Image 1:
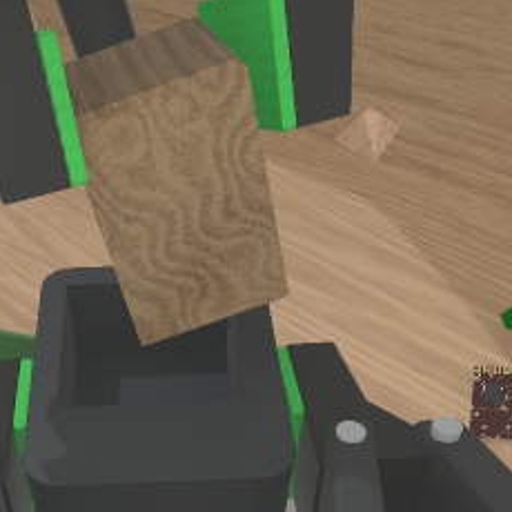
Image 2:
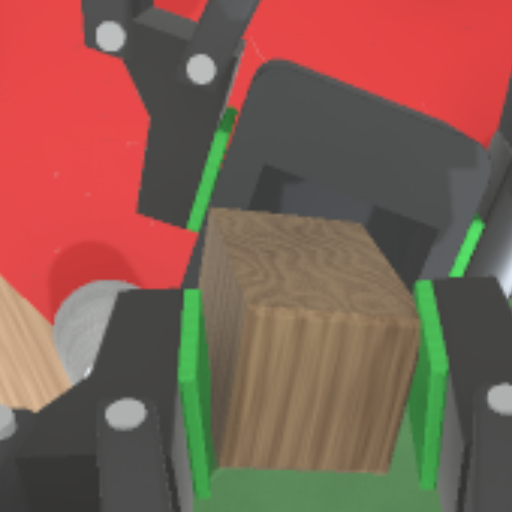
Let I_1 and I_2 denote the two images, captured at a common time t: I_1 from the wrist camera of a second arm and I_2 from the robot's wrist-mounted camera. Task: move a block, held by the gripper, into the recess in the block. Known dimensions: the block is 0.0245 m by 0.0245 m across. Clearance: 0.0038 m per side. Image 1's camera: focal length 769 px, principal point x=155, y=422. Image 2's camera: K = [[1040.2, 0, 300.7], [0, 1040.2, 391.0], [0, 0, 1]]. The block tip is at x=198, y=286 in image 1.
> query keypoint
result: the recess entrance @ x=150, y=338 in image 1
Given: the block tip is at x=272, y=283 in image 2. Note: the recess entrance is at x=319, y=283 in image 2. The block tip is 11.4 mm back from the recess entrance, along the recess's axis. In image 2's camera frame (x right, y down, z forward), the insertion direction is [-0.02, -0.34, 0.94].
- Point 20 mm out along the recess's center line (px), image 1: x=146, y=247

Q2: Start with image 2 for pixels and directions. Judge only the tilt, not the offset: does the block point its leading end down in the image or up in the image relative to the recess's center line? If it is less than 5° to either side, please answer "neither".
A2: Up

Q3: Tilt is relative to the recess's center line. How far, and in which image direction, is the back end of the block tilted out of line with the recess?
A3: 11° to the right
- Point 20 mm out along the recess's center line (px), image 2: x=324, y=313

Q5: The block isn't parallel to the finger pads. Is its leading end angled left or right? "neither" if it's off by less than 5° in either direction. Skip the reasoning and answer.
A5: Left
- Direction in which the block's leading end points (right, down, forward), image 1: [0.26, 0.70, 0.66]
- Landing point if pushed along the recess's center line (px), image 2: x=272, y=267
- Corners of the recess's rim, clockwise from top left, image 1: x=65, y=285, x=230, y=278, x=247, y=400, x=56, y=407

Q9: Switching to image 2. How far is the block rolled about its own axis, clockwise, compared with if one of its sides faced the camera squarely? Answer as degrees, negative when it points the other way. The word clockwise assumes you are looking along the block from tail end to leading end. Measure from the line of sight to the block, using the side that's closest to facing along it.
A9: 32

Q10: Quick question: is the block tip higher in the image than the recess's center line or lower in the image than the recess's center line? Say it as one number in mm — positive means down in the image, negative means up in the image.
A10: -3

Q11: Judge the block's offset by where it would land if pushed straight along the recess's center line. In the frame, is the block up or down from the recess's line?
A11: It's up from the line in the frame.
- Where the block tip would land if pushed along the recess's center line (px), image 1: x=197, y=335
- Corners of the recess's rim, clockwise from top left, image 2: x=264, y=163, x=439, y=229, x=370, y=393, x=202, y=335

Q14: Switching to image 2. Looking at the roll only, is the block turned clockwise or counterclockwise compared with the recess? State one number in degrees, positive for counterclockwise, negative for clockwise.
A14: 11

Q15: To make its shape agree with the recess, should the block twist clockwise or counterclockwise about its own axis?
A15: Clockwise

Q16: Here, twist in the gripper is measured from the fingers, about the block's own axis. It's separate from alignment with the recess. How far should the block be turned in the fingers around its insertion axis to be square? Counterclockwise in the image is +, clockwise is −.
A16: 12°

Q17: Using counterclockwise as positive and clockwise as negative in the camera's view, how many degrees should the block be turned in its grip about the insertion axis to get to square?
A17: +12°
